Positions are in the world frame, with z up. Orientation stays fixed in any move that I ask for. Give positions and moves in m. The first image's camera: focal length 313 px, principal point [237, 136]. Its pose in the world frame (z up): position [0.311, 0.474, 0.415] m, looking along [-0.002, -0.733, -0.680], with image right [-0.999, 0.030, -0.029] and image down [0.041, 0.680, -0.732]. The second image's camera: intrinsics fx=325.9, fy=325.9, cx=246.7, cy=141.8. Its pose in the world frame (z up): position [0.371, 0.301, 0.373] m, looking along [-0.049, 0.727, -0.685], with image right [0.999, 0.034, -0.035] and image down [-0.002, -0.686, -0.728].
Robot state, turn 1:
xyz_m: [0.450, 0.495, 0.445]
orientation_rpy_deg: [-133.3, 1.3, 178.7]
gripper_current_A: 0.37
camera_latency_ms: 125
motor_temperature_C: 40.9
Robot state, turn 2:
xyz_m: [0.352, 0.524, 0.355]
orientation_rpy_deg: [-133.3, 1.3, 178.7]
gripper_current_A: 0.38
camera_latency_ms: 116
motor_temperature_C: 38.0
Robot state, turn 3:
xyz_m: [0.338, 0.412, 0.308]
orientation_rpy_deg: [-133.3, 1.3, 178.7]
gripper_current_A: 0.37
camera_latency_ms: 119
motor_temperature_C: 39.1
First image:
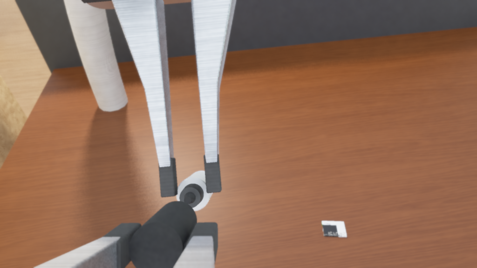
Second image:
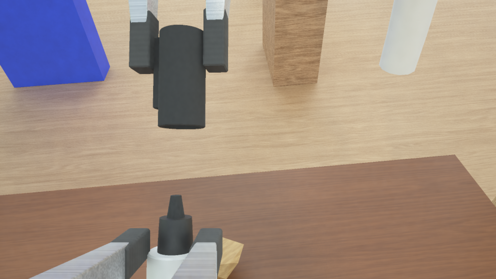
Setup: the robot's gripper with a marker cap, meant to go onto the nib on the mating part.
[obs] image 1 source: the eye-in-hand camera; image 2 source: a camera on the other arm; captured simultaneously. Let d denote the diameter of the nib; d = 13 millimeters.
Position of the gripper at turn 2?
[0.352, 0.524, 0.355]

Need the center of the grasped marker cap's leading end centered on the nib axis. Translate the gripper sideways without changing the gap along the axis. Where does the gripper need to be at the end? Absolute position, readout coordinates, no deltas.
[0.337, 0.409, 0.311]

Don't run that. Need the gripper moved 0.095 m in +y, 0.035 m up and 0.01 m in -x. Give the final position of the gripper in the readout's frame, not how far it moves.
[0.328, 0.507, 0.343]
